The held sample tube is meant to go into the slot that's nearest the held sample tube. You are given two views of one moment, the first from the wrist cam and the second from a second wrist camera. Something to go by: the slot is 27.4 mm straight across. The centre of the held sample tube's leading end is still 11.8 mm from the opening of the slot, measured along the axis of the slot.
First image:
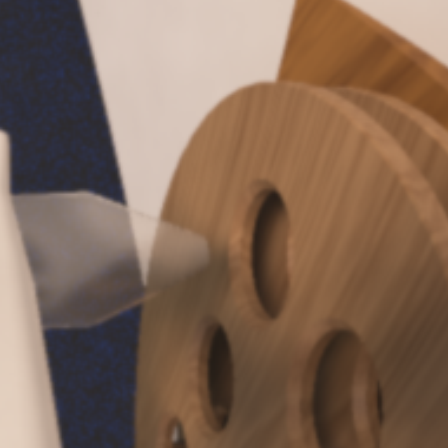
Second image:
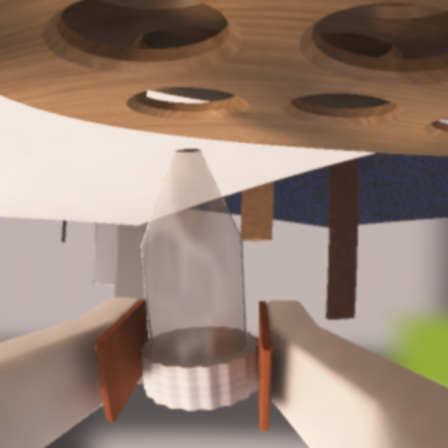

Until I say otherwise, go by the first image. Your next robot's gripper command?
Tilt the held sample tube's rear end 3° up in the image and 3° towards the camera, pivoting on its leading end. Move the held sample tube 0.5 mm down in the image and 1.2 mm towards the camera. Then slide it straight in.
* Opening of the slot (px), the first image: (258, 254)
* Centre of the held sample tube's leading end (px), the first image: (203, 252)
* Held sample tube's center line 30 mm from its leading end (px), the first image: (57, 260)
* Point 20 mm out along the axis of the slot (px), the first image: (167, 255)
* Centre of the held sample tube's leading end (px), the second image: (187, 150)
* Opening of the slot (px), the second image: (187, 105)
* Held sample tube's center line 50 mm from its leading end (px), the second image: (198, 339)
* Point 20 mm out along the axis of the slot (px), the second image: (184, 181)
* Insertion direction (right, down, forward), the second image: [0.03, -0.98, -0.18]
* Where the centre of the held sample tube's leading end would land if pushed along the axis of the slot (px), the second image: (189, 106)
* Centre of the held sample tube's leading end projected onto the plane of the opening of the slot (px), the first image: (255, 252)
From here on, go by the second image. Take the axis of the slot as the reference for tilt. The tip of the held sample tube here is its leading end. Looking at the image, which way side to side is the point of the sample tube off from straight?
Left
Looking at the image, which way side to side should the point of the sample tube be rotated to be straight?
Right
